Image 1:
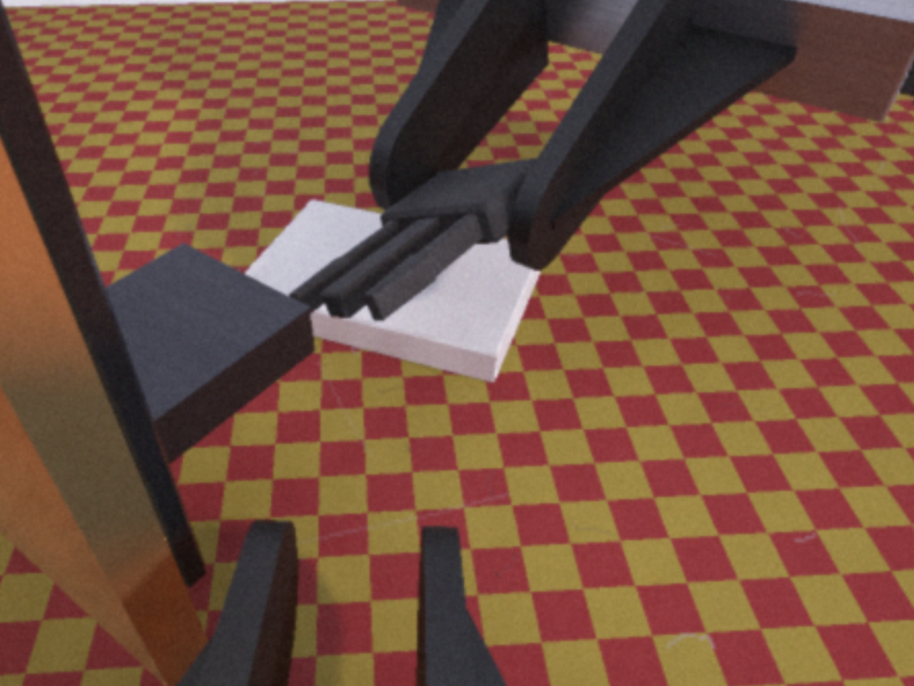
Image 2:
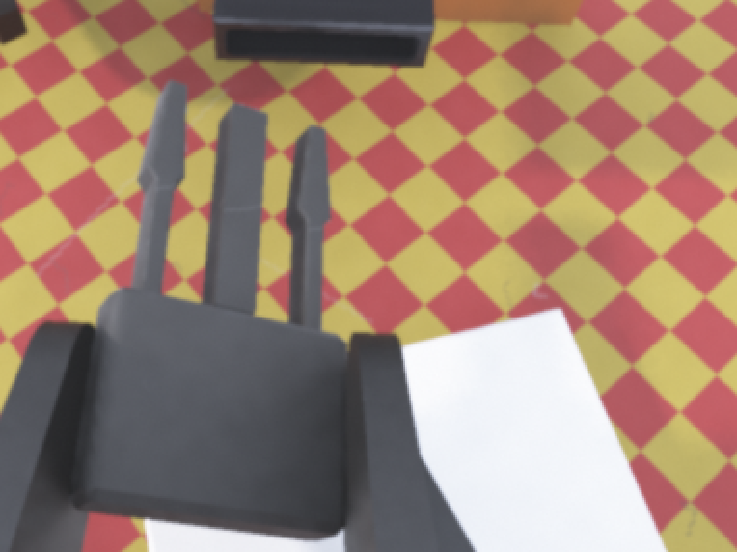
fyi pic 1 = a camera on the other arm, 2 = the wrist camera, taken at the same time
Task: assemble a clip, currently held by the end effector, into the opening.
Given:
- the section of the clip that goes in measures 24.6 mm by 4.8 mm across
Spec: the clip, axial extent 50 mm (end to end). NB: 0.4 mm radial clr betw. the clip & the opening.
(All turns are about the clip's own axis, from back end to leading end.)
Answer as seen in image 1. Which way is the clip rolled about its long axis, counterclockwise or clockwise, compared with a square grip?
counterclockwise
